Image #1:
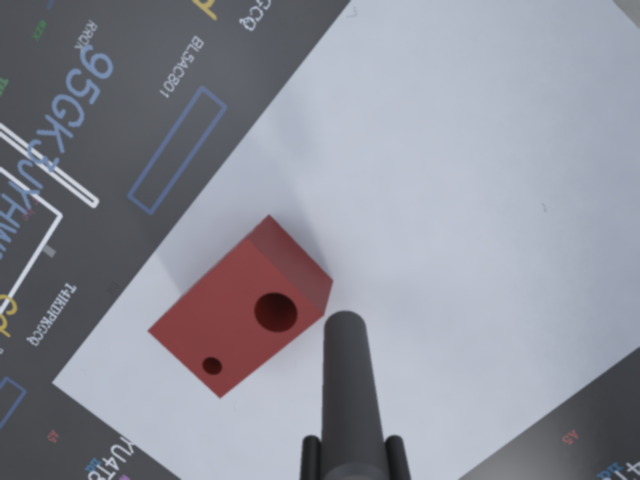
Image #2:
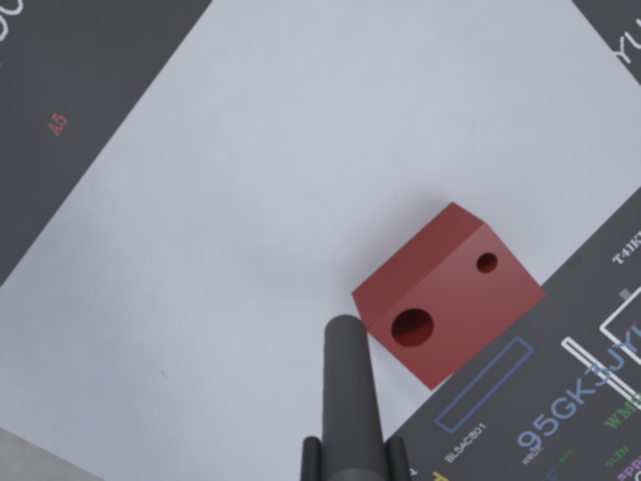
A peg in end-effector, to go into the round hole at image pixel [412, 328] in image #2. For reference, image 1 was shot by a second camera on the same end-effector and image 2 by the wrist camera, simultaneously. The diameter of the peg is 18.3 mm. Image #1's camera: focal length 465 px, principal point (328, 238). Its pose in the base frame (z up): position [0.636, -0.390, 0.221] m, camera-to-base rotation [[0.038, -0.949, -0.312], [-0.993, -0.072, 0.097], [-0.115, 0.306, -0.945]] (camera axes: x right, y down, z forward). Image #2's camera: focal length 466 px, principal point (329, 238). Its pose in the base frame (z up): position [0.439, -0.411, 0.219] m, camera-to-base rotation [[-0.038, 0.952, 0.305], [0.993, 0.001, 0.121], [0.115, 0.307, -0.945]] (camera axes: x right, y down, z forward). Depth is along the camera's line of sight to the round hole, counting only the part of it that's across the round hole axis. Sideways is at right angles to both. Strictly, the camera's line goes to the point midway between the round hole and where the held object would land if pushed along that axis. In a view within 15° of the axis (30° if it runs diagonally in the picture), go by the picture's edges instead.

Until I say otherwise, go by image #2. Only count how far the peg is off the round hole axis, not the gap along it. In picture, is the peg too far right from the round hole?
No
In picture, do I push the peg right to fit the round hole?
Yes
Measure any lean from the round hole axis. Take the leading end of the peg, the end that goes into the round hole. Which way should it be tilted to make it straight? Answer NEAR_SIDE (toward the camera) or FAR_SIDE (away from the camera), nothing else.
NEAR_SIDE
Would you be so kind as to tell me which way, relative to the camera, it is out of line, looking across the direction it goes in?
Toward the camera
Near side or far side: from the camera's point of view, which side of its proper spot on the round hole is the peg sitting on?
Near side
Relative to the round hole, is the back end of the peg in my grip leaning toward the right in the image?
No
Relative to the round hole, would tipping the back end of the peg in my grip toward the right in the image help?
Yes
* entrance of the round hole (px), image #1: (275, 312)
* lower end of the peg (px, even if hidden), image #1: (344, 327)
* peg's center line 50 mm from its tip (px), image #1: (349, 402)
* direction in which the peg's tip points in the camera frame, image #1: [0.00, -0.31, 0.95]
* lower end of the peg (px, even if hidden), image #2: (345, 331)
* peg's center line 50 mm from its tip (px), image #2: (350, 407)
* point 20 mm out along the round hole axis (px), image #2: (426, 352)
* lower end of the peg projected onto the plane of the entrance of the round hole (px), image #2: (343, 326)
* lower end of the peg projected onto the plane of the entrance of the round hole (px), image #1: (345, 322)
